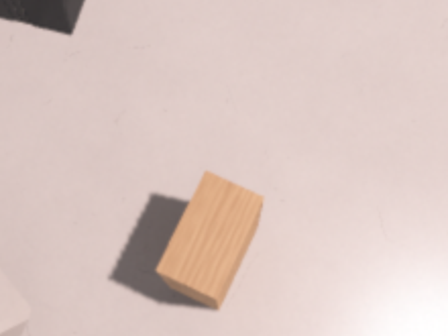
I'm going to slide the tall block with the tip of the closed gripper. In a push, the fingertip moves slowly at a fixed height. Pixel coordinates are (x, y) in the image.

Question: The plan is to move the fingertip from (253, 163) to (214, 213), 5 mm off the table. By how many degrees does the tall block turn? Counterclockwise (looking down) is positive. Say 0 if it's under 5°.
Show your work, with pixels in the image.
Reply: In the image, it goes mostly down.
The center of mass is at (212, 246). Projected to the push's height, it's at (214, 256).
The push's line passes left of the center of mass.
Pushing down, left of the center of mass, turns it counterclockwise.
Answer: 12
